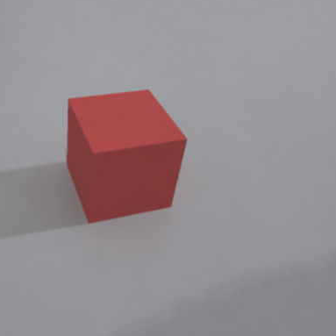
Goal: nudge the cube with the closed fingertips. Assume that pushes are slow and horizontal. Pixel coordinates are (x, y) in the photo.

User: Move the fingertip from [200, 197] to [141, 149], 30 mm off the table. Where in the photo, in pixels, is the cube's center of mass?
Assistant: [120, 153]

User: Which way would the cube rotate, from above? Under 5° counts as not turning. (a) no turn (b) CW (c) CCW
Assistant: a
